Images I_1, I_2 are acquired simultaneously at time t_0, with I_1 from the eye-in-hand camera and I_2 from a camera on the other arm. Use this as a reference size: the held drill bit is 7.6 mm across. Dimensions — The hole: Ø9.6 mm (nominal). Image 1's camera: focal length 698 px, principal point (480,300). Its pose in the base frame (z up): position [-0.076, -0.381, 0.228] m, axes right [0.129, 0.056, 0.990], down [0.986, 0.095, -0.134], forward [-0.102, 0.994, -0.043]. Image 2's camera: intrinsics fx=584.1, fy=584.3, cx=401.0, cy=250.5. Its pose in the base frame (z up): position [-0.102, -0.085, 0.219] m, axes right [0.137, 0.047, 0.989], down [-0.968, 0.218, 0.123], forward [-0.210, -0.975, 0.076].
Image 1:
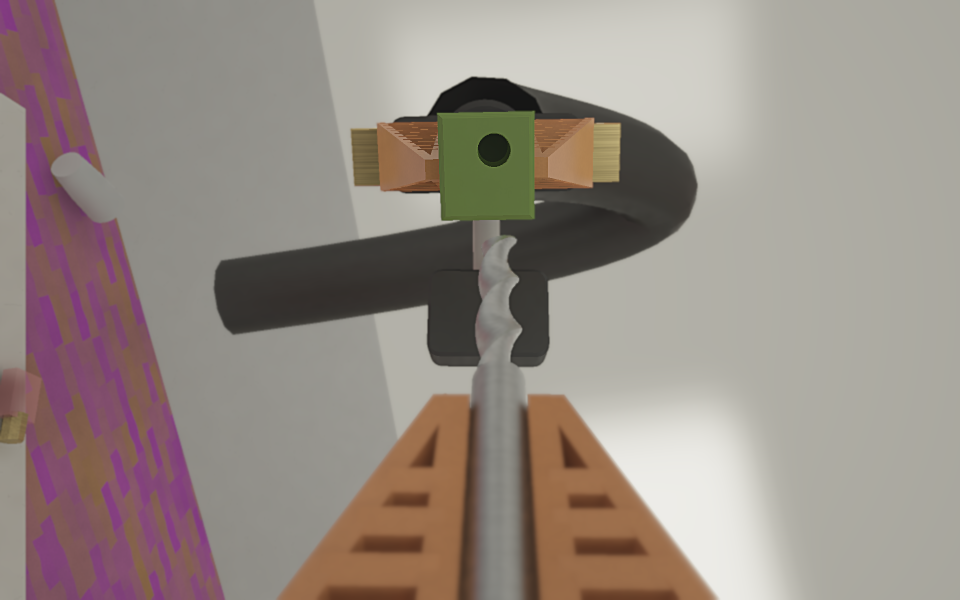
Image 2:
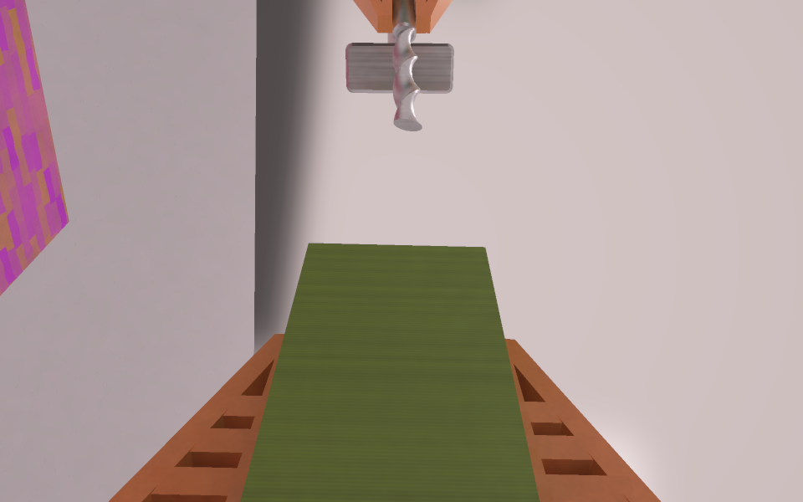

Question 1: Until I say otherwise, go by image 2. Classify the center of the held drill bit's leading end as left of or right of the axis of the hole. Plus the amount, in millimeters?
Right, 0.4 mm

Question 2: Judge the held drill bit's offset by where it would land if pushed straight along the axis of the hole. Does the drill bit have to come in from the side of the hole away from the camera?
No

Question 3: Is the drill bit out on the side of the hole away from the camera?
No

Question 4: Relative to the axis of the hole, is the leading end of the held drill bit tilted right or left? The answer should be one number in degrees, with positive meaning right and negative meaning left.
1

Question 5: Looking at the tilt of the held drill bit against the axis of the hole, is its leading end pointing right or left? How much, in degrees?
Right, 1°

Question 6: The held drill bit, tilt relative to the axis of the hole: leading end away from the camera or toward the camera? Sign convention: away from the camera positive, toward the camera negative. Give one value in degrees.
12

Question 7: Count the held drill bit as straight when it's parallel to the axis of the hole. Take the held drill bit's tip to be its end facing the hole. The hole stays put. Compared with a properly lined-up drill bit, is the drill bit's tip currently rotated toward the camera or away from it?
The tip is rotated 12° away from the camera.

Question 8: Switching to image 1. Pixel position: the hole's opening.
(493,150)

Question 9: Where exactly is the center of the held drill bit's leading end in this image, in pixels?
(498,243)

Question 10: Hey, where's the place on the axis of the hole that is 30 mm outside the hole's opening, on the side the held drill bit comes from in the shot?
(495,156)

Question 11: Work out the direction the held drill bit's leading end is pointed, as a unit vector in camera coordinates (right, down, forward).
[0.02, -0.45, 0.89]

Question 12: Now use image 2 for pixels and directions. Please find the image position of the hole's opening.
(407,337)

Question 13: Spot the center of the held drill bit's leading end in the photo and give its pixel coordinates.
(407,125)

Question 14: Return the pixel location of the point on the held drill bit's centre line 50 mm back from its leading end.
(404,37)

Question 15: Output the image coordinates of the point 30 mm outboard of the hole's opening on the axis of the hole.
(406,247)

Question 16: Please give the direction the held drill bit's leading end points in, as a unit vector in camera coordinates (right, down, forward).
[0.01, 0.71, -0.71]

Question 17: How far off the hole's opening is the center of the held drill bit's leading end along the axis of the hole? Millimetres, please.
62.5 mm

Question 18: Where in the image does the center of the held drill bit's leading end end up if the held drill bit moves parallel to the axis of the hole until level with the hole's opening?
(409,262)

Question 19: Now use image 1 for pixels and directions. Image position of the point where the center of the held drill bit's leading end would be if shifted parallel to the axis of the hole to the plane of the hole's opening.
(494,206)
